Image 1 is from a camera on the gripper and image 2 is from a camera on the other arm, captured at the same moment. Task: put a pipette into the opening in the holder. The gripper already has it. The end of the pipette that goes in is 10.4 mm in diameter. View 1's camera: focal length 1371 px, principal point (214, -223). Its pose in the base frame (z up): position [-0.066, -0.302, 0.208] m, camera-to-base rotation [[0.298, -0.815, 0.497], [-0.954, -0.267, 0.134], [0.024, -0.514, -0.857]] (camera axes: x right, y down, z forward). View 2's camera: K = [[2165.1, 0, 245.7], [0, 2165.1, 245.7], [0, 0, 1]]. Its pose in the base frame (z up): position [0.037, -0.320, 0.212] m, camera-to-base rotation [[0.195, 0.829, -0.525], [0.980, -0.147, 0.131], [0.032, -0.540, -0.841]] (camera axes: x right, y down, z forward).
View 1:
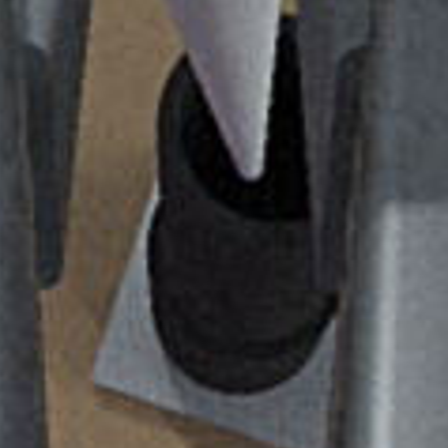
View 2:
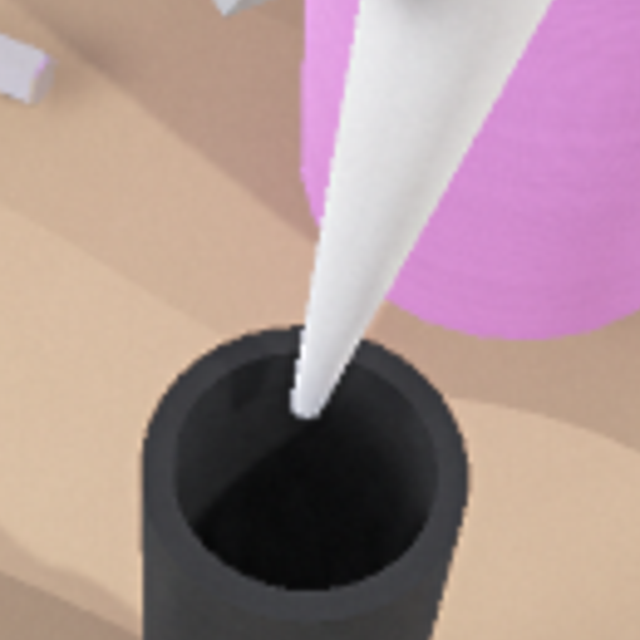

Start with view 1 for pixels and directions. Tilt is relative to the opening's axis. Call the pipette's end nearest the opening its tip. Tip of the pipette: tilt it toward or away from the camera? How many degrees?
Away, 2.2°
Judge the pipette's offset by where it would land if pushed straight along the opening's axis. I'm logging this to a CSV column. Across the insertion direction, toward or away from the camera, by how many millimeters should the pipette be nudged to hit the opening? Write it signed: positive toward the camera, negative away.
-4.5
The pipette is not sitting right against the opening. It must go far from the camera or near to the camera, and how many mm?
Far from the camera, by 4.5 mm.
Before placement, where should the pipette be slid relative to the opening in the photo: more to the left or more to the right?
It should be slid more to the right.
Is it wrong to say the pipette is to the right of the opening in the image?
Yes
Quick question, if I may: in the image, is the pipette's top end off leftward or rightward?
It is off 6.0° leftward.
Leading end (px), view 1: (250, 167)
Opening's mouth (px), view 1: (275, 124)
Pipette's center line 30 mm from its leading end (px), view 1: (229, 34)
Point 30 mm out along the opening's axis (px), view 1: (299, 5)
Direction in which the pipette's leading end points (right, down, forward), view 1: [0.07, 0.56, 0.82]
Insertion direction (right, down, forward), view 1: [-0.02, 0.51, 0.86]
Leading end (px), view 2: (306, 404)
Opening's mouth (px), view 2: (305, 467)
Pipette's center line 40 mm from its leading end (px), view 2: (432, 51)
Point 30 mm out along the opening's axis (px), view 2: (334, 224)
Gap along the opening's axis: 0.3 mm
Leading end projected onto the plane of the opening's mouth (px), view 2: (306, 405)
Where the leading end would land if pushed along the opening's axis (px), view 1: (249, 168)
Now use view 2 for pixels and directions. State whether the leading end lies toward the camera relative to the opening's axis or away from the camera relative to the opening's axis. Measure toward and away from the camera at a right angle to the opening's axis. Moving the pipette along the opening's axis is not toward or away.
Away
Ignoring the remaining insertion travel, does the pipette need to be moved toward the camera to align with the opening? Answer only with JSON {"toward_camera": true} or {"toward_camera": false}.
{"toward_camera": true}
